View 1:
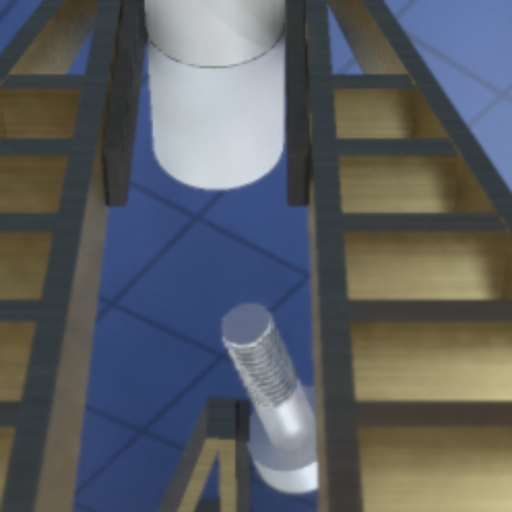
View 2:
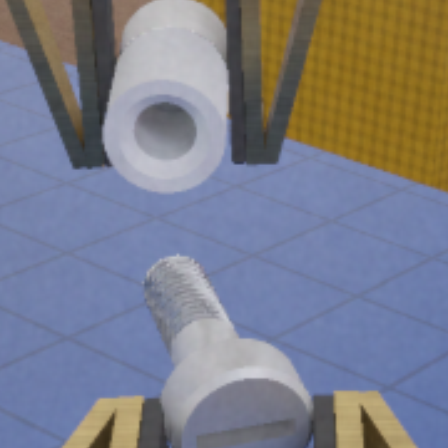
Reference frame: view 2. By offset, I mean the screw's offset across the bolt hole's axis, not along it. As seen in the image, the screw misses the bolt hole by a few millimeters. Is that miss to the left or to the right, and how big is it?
To the right, 2.5 mm

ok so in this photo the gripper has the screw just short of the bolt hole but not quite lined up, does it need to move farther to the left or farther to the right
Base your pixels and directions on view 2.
farther to the left

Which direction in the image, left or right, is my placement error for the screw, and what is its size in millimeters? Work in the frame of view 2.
Right, 2.5 mm

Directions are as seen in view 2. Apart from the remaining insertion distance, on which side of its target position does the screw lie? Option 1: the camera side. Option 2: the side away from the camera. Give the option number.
2

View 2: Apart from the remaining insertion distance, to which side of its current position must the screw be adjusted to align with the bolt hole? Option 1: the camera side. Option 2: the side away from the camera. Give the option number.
1

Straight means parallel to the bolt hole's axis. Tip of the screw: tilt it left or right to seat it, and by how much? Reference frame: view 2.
Right by 15°
